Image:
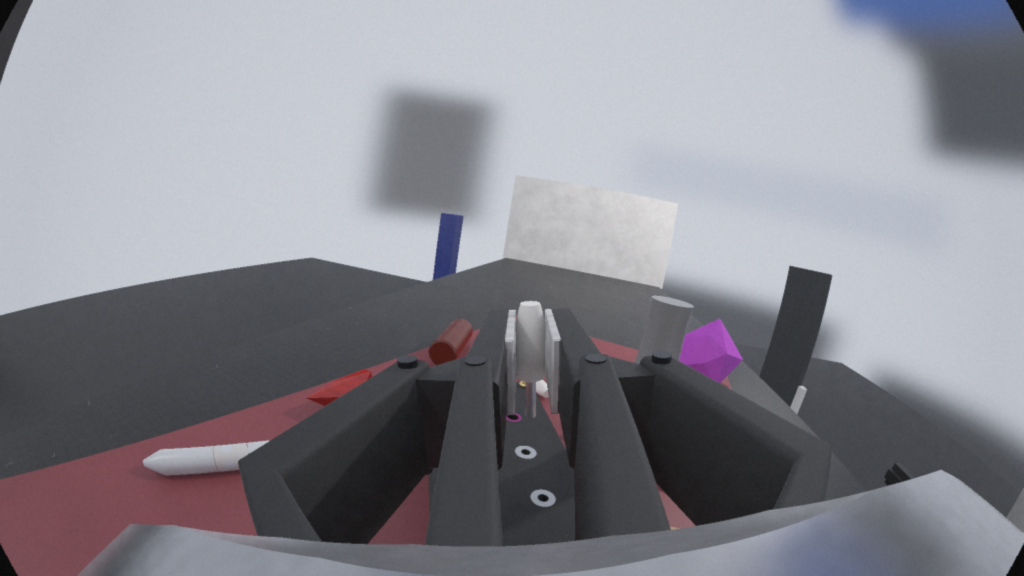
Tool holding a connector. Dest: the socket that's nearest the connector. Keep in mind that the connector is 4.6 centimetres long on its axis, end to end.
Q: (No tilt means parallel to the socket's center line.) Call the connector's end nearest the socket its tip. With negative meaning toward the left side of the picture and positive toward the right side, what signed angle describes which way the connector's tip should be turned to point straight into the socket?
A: -10°

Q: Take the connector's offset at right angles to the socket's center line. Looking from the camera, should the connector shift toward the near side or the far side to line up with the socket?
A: Far side

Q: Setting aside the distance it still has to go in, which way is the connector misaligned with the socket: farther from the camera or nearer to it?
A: Nearer

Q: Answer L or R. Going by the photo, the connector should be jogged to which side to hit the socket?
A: R

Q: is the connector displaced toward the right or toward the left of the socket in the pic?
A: toward the left
